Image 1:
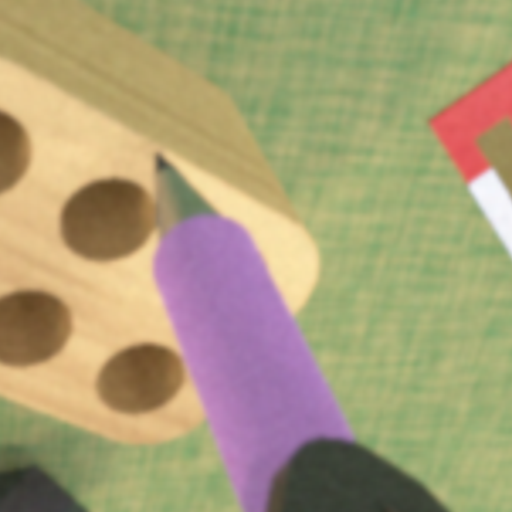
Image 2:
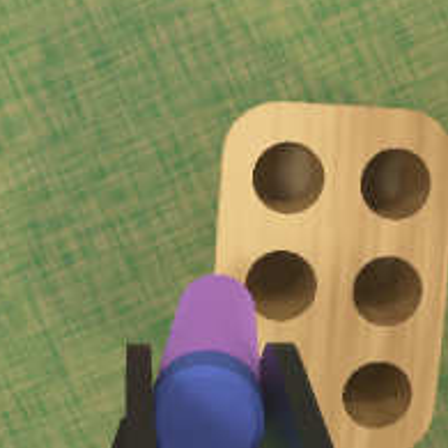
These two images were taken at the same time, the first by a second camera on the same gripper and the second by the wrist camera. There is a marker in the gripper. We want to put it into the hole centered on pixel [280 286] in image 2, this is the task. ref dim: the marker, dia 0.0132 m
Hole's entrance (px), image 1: (108, 220)
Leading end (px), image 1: (158, 156)
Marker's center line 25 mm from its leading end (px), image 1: (200, 251)
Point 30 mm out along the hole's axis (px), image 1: (154, 345)
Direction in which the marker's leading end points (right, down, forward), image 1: [-0.31, -0.55, 0.78]
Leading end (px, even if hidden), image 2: (218, 285)
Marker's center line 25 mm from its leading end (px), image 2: (216, 309)
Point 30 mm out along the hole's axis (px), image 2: (289, 314)
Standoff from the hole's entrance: 1 mm
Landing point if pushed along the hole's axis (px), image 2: (218, 284)
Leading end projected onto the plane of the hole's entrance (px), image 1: (156, 153)
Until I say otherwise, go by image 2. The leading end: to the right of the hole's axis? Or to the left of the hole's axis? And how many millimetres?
12 mm left
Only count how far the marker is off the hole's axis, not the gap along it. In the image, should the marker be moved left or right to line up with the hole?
Right
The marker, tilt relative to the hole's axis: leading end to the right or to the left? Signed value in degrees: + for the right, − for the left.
0
